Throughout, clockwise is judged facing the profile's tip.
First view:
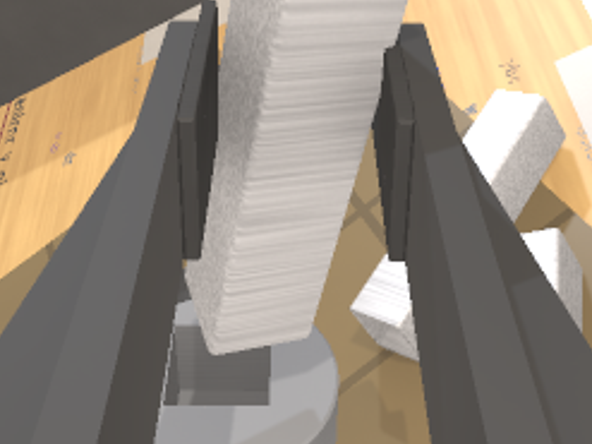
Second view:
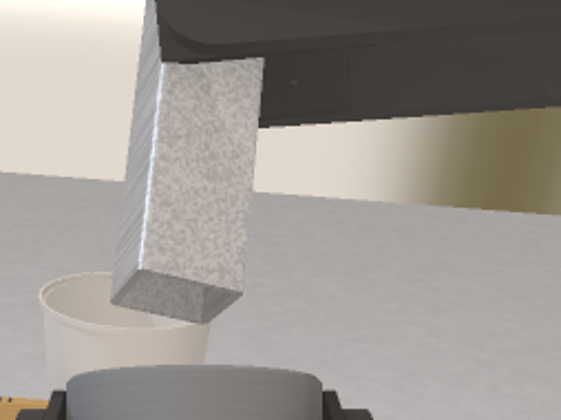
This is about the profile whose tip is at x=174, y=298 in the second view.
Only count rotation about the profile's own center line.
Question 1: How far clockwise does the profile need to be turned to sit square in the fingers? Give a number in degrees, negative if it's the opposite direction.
-20
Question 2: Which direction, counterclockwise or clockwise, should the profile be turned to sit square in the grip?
Counterclockwise
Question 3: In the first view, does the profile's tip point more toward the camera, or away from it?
Away
